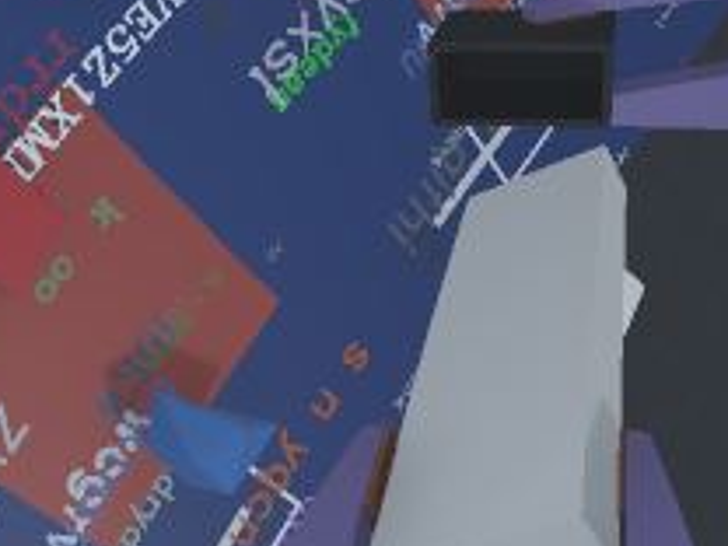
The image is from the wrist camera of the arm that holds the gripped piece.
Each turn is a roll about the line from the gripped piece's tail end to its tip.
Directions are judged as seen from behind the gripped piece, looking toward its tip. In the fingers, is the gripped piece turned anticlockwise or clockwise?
Anticlockwise
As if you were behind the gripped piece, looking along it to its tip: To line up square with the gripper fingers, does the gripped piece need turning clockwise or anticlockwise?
Clockwise
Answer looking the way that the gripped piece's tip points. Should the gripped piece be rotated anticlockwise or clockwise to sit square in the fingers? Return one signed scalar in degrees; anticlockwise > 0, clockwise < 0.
-24
